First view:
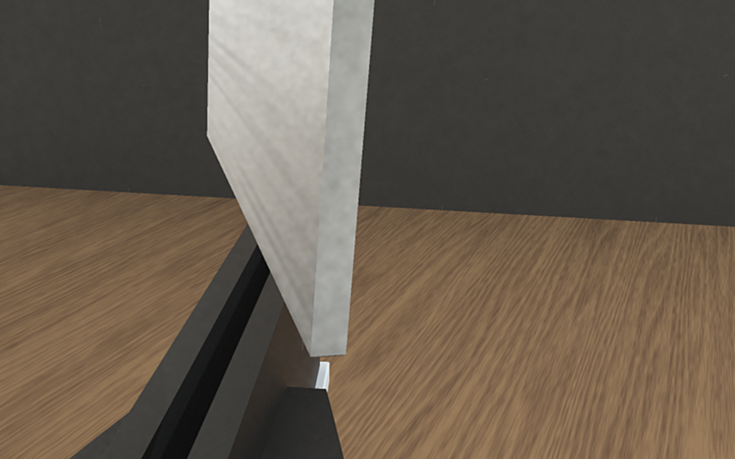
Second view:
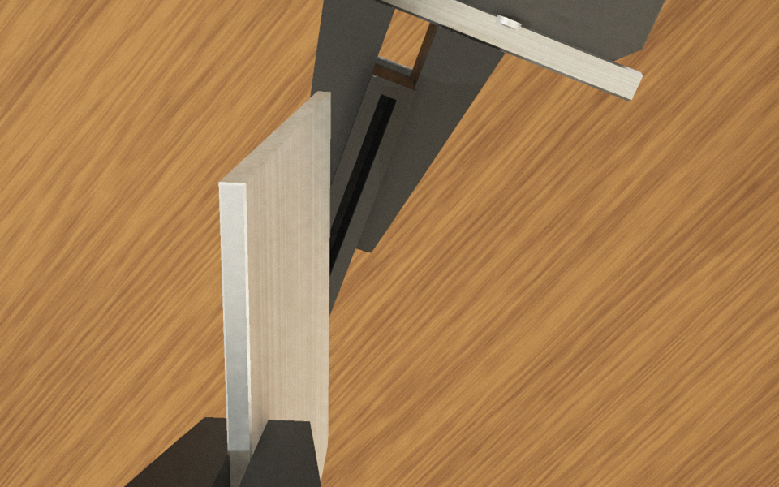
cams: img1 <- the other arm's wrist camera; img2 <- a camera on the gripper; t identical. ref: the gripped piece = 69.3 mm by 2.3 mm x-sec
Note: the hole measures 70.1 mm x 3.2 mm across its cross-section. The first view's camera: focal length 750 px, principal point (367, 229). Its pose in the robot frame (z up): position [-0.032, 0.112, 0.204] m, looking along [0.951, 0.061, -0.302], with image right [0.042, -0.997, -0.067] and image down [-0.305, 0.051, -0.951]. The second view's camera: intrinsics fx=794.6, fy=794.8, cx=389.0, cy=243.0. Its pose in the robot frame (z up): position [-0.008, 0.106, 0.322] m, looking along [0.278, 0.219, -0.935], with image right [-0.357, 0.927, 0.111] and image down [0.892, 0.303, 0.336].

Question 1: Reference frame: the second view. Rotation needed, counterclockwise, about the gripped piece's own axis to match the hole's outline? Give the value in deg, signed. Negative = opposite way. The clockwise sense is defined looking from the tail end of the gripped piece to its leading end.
-19
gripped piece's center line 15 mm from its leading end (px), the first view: (254, 60)
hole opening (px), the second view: (325, 264)
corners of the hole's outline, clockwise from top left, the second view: (381, 94), (396, 100), (277, 415), (262, 410)
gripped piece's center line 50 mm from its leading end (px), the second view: (280, 410)
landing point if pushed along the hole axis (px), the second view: (326, 263)
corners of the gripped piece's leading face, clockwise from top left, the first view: (207, 138), (223, 138), (343, 352), (308, 354)

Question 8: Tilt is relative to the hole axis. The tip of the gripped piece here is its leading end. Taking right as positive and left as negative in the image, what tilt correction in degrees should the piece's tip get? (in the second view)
-2°

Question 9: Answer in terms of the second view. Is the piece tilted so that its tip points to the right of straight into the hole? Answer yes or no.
yes
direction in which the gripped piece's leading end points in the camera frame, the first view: [-0.08, 0.95, 0.31]
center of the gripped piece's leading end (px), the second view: (323, 279)
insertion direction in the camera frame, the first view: [-0.04, 0.95, 0.32]
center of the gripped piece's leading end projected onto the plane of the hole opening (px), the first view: (250, 284)
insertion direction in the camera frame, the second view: [-0.02, -0.29, 0.96]
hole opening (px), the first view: (250, 283)
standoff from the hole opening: 9.2 mm
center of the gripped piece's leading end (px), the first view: (249, 204)

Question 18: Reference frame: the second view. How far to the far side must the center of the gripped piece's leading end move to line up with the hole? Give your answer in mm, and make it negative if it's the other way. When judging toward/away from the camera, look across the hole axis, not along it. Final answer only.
+0.2
